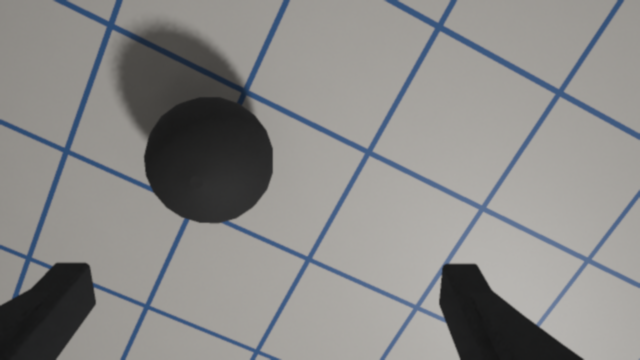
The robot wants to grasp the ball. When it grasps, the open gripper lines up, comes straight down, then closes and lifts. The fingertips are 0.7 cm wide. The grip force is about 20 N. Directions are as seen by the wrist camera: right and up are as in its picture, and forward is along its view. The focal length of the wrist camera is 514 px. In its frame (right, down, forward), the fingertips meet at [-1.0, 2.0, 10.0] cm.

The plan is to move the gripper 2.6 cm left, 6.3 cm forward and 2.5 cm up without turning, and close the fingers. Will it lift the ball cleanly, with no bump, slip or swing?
Yes

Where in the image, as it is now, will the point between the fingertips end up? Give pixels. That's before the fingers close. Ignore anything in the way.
[203, 164]

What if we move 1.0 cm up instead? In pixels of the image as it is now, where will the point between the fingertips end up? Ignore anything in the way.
[267, 230]

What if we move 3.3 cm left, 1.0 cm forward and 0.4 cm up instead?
[114, 253]
